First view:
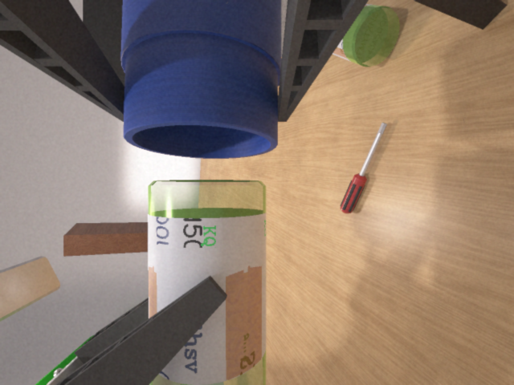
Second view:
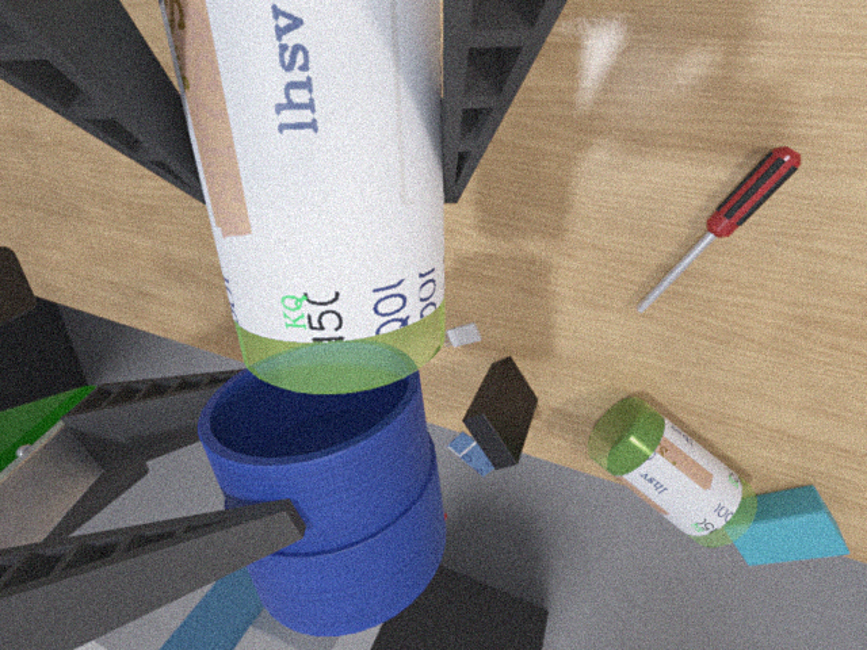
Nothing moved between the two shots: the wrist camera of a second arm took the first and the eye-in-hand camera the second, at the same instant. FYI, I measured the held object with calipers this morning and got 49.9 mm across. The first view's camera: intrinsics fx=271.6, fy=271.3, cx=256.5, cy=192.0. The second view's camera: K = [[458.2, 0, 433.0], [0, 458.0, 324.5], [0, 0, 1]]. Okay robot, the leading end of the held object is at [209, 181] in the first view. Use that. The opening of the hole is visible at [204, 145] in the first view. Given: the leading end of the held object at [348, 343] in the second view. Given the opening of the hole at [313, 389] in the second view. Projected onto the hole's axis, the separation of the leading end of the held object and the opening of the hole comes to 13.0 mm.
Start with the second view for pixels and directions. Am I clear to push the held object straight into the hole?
Not yet. Swing the held object's tail end 4° left, pivoting on its leading end. Move the held object 11.4 mm left and 3.7 mm farther from the camera. Then guide it straight in.
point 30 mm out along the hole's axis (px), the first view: [203, 221]
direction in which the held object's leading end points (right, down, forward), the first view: [0.00, -1.00, -0.02]
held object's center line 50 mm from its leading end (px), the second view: [322, 131]
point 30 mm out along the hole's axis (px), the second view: [285, 285]
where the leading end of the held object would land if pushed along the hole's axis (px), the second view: [357, 385]
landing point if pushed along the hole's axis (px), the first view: [209, 151]
